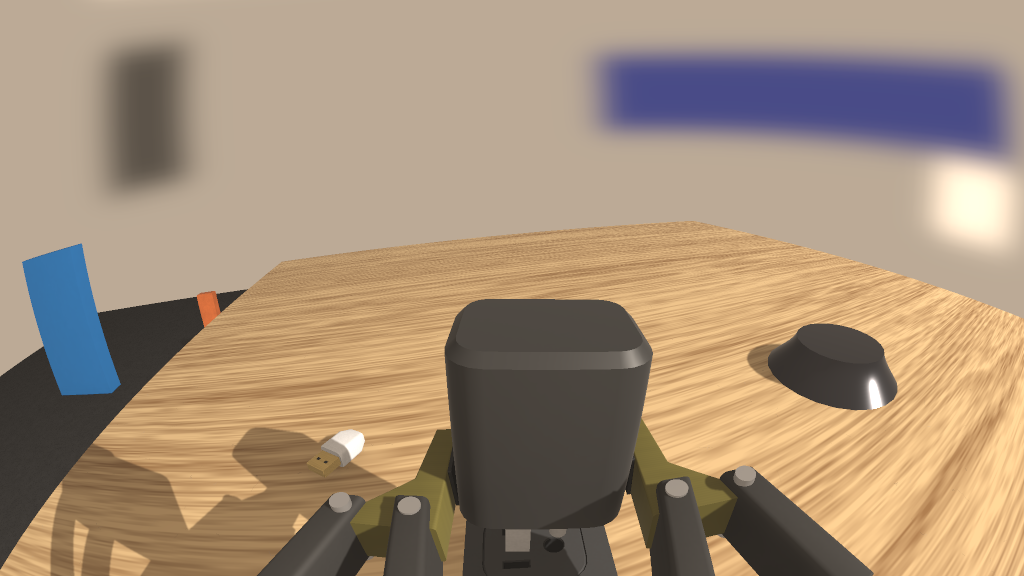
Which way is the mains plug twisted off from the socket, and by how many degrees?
Clockwise, 3°
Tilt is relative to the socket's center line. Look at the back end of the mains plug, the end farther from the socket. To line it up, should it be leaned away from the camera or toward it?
Away
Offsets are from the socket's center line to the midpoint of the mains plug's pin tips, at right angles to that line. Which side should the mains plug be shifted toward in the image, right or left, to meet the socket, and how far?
Left, 1 mm
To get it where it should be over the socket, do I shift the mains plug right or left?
left
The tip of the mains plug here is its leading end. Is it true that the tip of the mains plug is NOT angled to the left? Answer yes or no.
no
